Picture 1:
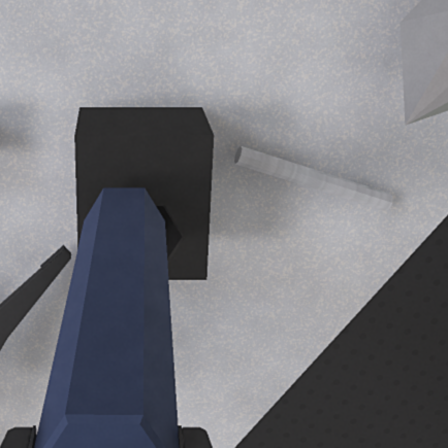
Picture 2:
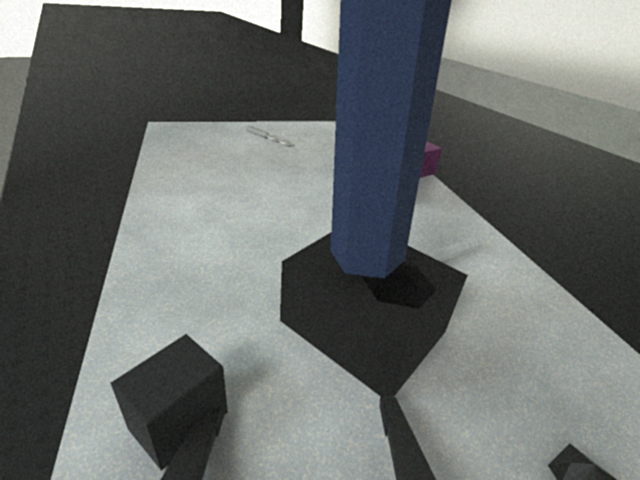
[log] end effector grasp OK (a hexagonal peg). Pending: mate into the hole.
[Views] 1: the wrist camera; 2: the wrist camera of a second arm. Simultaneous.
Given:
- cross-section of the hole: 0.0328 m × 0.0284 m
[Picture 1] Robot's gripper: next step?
Tilt the hexagonal peg's tail end 2.3° to the right and 3.1° further from the camera, pivoting on its tip. Move the hexagonal peg 7 mm to the right and 14 mm further from the camera. Then slide it straight in.
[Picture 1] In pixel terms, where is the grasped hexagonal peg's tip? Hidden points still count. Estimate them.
[124, 219]
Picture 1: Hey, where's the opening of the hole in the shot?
[142, 238]
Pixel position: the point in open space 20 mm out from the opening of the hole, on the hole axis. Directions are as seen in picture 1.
[144, 262]
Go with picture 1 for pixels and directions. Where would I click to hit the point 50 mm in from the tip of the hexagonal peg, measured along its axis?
[119, 281]
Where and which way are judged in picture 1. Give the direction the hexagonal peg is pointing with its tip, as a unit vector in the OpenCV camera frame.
[0.01, -0.30, 0.95]
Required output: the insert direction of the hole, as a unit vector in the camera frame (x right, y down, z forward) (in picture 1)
[-0.03, -0.35, 0.94]
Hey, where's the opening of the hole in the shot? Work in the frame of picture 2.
[399, 281]
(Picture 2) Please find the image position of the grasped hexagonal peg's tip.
[367, 257]
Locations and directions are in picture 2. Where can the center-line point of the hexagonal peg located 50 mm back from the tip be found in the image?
[379, 143]
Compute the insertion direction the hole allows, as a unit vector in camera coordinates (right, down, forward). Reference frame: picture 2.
[-0.08, 0.82, 0.57]
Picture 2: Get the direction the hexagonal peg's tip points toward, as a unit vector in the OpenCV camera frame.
[-0.02, 0.82, 0.57]
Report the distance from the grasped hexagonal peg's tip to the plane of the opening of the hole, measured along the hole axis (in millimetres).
10 mm
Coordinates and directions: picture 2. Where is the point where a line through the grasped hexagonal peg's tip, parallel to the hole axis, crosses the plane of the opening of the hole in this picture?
[363, 274]
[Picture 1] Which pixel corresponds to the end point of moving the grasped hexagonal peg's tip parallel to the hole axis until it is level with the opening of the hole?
[124, 208]
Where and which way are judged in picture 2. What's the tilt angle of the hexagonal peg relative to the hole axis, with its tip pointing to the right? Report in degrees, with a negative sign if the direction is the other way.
+3.7
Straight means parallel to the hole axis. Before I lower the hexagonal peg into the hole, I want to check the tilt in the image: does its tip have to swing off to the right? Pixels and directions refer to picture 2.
No
